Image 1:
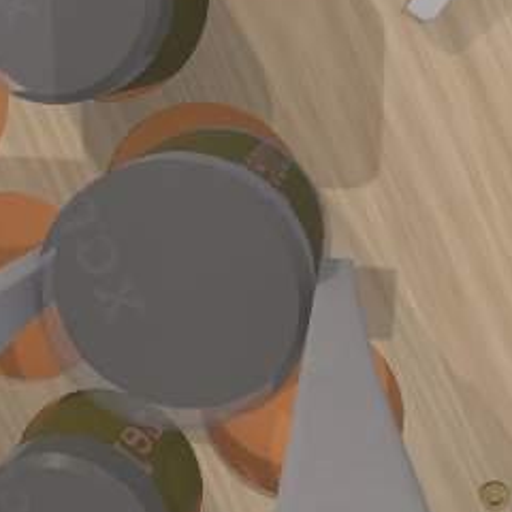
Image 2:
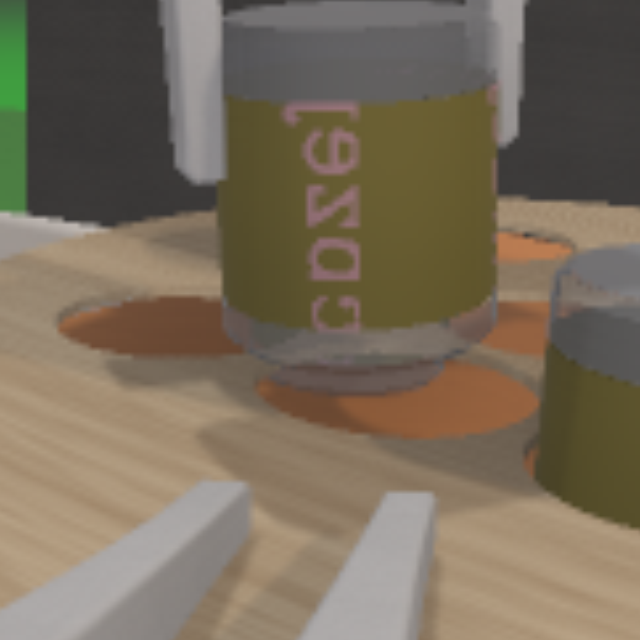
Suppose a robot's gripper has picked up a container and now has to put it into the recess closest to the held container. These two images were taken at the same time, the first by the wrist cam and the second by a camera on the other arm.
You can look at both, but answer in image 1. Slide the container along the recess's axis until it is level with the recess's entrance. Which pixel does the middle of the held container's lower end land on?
(232, 217)

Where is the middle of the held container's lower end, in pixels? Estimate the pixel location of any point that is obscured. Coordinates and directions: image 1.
(221, 227)

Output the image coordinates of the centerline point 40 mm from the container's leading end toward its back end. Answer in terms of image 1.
(183, 283)

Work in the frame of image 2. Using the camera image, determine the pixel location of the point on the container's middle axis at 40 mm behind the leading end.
(354, 76)

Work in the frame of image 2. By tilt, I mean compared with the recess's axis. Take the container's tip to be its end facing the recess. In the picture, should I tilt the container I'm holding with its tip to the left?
Yes

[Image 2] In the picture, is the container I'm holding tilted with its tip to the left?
No

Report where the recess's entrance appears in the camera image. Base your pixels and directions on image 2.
(398, 384)

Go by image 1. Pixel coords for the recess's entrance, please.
(204, 207)

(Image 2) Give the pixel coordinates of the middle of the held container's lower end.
(360, 327)

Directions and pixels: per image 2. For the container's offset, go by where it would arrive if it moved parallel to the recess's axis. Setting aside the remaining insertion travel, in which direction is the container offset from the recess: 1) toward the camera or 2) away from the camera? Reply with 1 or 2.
1

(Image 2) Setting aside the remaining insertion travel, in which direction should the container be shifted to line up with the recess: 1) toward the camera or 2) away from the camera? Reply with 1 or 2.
2

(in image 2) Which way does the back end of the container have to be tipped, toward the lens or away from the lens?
Away from the lens

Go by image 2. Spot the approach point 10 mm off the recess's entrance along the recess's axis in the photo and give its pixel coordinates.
(401, 324)

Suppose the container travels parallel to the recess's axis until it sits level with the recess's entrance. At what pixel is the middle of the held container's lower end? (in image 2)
(358, 385)

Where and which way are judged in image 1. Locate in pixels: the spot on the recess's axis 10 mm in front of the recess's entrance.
(191, 218)

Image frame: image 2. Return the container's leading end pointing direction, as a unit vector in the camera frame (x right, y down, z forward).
[0.00, 0.93, 0.37]

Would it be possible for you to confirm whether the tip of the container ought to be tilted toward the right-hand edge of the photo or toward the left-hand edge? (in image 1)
It ought to be tilted toward the right-hand edge.

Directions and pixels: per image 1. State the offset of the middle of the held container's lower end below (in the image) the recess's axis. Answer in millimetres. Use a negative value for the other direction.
2

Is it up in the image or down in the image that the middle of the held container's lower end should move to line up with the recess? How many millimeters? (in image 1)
up, 2 mm
